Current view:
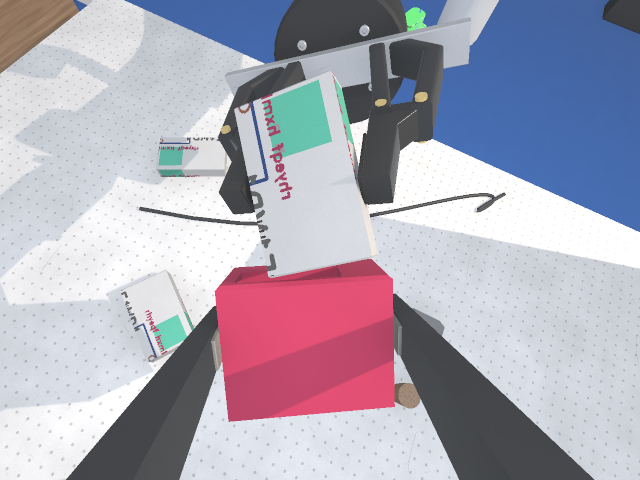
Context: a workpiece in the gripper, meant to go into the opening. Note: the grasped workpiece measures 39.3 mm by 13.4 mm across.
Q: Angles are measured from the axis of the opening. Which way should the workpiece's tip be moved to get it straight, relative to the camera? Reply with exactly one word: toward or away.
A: away

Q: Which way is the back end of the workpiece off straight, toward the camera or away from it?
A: Away from the camera, by 12°.

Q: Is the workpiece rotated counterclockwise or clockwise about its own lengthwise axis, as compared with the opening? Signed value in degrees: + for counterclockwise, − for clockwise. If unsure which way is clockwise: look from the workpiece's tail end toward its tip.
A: -21

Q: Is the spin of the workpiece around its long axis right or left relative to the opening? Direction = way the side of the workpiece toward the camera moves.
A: left

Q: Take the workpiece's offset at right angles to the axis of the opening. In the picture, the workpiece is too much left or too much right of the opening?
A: Too much right

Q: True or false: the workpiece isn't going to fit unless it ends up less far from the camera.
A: False

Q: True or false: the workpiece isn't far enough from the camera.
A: True

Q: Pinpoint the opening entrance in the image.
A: (289,274)

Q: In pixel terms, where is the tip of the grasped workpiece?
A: (323,266)

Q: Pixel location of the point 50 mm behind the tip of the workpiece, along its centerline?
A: (296,136)

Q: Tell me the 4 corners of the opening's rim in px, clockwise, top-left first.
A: (241,272), (337,266), (342,276), (233,283)

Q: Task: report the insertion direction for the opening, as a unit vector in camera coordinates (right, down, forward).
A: [0.05, 0.99, 0.16]

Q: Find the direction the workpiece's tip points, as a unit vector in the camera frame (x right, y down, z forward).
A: [0.21, 0.98, -0.04]

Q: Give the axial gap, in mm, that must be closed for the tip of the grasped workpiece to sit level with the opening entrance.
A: 6.1 mm

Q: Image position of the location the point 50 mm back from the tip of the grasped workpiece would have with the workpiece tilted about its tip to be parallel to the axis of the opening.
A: (316,126)

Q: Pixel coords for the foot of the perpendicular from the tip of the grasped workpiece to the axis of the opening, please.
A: (288,260)

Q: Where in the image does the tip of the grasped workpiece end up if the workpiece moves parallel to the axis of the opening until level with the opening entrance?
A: (324,282)

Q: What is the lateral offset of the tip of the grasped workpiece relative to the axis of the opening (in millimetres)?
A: 20.8 mm
